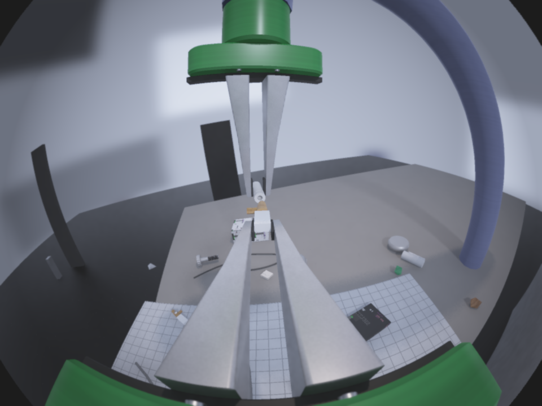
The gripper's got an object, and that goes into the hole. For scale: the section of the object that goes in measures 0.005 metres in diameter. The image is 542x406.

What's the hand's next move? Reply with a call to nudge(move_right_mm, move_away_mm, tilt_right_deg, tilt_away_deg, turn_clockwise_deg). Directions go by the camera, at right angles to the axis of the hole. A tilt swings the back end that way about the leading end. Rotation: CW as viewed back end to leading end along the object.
nudge(-0.3, 1.3, 6, 6, 0)
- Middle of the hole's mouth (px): (259, 198)
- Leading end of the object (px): (261, 202)
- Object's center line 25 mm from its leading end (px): (262, 213)
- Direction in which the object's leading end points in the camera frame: [-0.05, -0.35, 0.93]
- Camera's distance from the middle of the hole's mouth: 19.8 cm
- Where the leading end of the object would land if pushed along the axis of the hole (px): (259, 196)
